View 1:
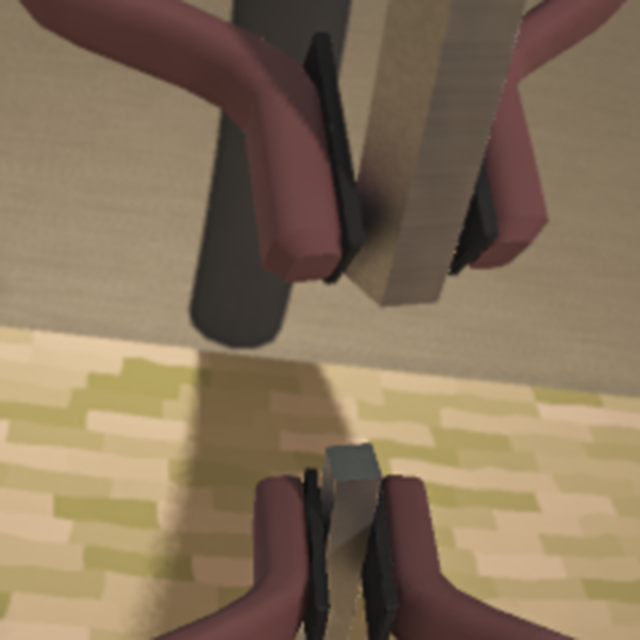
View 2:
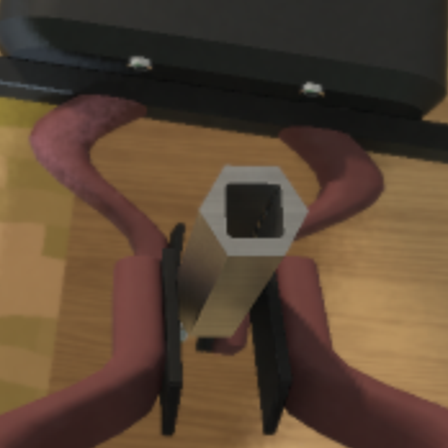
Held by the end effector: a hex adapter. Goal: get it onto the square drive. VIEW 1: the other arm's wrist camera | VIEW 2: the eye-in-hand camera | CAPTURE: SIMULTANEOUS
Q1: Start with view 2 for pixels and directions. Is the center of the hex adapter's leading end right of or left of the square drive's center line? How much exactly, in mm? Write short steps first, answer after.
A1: Leading end at (209, 301), square drive at (195, 309)
Gap along the axis ≈ 30.4 mm
Pushed straight on, it lands at (187, 308)
Its miss has a component of 8.2 px left
Scale that way ≈ 5.41 px/mm
Offset = 8.2 / 5.41 = 1.5 mm
Answer: 1.5 mm left
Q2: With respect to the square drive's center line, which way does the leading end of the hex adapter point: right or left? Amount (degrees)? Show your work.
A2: Leading end at (209, 301)
30 mm back along its center line: (242, 235)
If it were straight, that would be at (241, 290)
The difference has a component of 3.0 px right
At about 8.0 px/mm, that's 3.0 / 8.0 = 0.4 mm
Its back end leans asin(0.4 / 30) = 1° that way, so its leading end points left
Answer: 1 degree left
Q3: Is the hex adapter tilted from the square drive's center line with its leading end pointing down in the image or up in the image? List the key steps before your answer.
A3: Leading end at (209, 301)
30 mm back along its center line: (242, 235)
If it were straight, that would be at (241, 290)
The difference has a component of 55.7 px up in the image
At about 8.06 px/mm, that's 55.7 / 8.06 = 6.9 mm
Its back end leans asin(6.9 / 30) = 13° that way, so its leading end points down in the image
Answer: Down
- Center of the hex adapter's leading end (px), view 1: (396, 267)
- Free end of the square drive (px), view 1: (353, 461)
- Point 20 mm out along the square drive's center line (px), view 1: (372, 341)
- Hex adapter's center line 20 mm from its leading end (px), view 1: (430, 128)
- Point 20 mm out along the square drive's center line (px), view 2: (210, 305)
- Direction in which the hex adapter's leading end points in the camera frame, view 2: [0.04, 0.46, 0.88]
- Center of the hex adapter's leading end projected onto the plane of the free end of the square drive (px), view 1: (365, 462)
